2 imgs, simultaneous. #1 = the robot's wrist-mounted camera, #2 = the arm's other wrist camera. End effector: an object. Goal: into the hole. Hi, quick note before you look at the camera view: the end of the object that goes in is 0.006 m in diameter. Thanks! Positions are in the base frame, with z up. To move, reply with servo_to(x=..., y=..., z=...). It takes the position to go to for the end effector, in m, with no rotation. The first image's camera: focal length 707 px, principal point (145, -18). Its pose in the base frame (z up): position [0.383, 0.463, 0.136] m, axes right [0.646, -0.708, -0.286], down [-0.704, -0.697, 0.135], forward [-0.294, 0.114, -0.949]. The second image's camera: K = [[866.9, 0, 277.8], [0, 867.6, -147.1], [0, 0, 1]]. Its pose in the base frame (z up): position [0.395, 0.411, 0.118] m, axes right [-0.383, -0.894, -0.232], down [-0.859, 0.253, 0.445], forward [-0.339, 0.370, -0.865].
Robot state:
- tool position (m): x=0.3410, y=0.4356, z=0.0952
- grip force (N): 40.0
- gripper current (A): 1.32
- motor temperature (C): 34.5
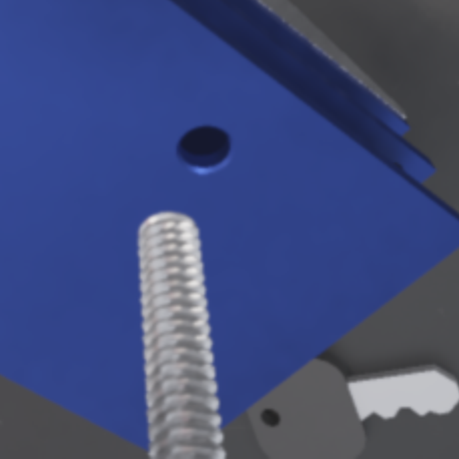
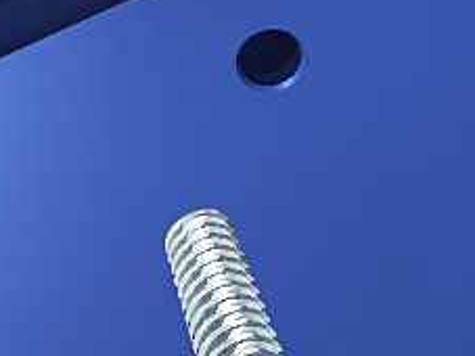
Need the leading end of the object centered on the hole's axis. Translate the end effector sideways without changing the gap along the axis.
servo_to(x=0.3395, y=0.4268, z=0.0913)
